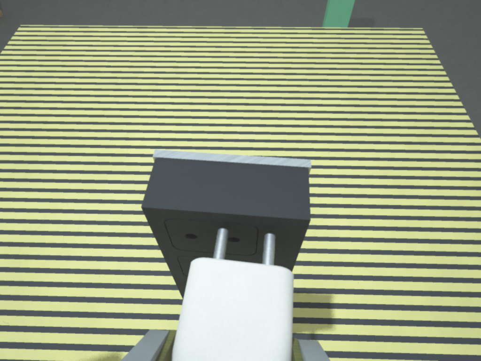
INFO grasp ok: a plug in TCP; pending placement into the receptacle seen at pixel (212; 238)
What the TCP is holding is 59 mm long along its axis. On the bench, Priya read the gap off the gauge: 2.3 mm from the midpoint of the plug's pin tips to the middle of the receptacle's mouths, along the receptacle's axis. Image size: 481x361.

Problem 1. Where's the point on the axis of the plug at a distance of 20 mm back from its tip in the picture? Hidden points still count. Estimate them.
(241, 280)
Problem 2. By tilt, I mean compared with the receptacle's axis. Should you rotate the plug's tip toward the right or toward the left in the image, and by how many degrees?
Toward the left, 2°
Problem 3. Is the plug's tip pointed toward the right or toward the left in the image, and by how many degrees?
Toward the right, 2°
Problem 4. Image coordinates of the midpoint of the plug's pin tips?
(246, 232)
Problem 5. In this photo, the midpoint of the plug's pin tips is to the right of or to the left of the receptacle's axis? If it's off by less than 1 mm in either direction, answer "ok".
right
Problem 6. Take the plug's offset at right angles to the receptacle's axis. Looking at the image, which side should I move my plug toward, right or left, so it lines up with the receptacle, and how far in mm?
Left, 14 mm
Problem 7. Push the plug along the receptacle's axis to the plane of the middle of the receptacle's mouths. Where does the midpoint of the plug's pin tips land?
(247, 227)
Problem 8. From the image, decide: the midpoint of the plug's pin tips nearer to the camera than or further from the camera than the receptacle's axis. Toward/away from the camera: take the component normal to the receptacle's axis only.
nearer
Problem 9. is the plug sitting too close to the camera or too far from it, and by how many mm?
too close to the camera, 14 mm
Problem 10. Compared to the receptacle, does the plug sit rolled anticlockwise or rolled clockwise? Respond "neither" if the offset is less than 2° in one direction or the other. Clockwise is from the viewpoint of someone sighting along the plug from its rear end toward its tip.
neither
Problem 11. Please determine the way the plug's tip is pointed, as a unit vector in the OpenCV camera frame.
[0.12, -0.81, 0.57]
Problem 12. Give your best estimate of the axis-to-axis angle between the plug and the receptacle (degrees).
2
